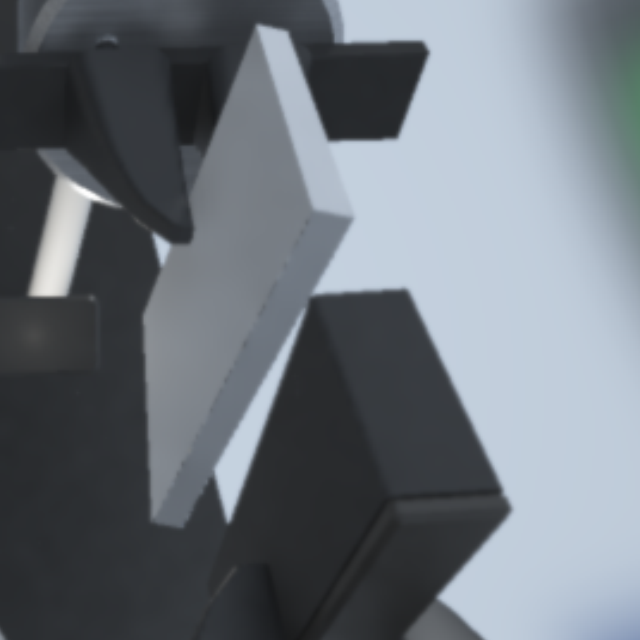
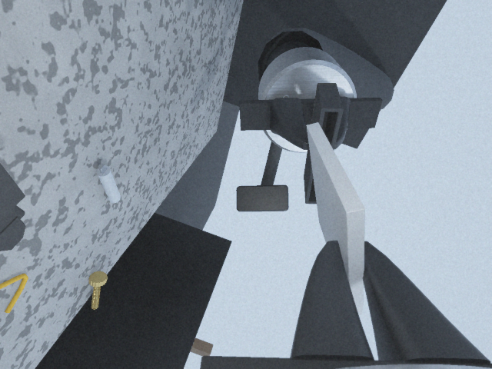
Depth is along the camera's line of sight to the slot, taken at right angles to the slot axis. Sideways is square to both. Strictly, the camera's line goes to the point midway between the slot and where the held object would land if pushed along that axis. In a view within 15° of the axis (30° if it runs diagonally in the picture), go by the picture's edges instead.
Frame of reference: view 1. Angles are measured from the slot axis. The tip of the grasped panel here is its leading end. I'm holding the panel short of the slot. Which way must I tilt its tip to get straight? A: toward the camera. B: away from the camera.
B
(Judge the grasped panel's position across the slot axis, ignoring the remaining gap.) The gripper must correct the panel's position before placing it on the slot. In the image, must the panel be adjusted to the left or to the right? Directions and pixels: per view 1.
To the right
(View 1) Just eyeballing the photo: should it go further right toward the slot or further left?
It should go further right.
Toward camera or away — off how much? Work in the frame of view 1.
1.3 mm away from the camera.
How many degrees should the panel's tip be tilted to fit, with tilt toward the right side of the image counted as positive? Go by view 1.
5°
